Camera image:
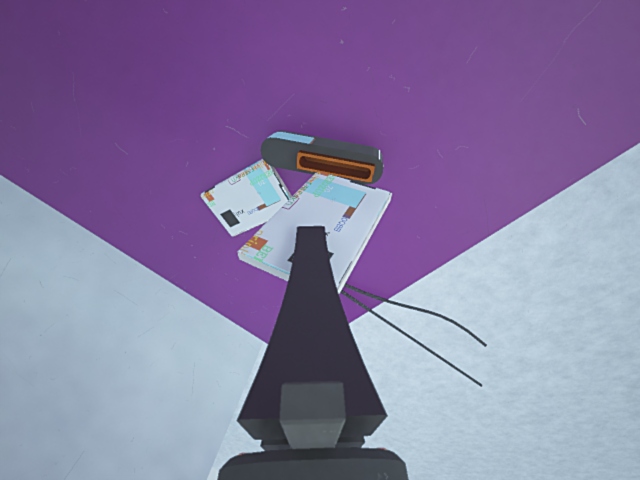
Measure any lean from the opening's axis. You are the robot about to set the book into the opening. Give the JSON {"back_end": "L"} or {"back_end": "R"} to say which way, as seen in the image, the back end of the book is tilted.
{"back_end": "L"}
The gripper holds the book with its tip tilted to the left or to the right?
The tip is tilted to the right.
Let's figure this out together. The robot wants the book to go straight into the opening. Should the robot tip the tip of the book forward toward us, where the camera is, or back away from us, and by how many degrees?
Back away from us, 15 degrees.
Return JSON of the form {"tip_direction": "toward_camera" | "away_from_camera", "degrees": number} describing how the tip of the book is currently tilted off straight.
{"tip_direction": "toward_camera", "degrees": 15}
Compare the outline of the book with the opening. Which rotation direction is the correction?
Clockwise
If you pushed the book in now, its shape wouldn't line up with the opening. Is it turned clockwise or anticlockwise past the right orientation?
It's turned anticlockwise past it.
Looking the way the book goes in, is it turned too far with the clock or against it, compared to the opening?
Against it
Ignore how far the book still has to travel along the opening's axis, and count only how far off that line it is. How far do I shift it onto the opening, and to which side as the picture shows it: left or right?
17 mm to the left
